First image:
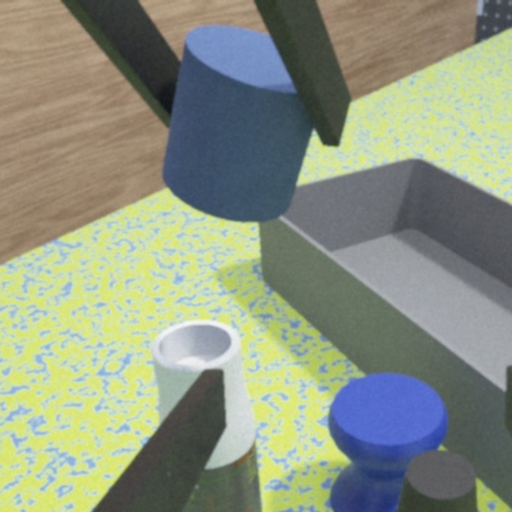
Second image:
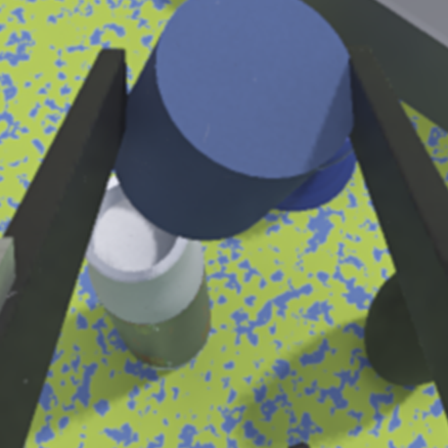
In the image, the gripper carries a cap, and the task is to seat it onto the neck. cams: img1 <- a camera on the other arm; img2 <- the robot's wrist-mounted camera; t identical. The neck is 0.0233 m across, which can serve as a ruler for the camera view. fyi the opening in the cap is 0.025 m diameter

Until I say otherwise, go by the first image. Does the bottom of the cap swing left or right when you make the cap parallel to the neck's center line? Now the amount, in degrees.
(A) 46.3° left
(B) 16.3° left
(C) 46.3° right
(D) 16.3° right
D
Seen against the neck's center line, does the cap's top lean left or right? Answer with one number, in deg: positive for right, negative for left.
16.3
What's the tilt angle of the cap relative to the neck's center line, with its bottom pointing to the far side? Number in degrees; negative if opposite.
8.8
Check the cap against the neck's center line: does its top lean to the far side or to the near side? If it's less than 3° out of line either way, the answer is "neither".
near side
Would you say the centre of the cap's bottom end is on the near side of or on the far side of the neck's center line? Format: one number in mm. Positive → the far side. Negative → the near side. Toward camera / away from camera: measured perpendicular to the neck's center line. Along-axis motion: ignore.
-9.7
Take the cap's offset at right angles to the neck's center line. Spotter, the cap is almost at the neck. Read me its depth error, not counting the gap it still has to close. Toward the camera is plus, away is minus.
+9.7 mm
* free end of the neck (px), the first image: (195, 343)
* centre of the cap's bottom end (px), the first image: (227, 186)
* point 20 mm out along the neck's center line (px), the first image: (186, 277)
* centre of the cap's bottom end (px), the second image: (198, 153)
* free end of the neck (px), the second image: (133, 224)
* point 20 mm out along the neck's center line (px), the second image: (123, 193)
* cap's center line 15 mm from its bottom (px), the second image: (226, 117)
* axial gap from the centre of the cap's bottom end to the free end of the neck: 47.3 mm
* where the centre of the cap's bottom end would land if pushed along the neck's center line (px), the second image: (207, 236)
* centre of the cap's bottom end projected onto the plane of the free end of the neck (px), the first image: (244, 358)
